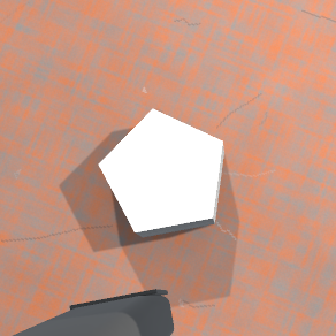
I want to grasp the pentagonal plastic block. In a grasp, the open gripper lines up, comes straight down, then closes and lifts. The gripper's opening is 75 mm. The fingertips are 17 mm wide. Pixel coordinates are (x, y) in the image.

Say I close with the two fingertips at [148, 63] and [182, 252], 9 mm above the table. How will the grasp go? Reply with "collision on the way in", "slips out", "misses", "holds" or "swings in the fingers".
holds
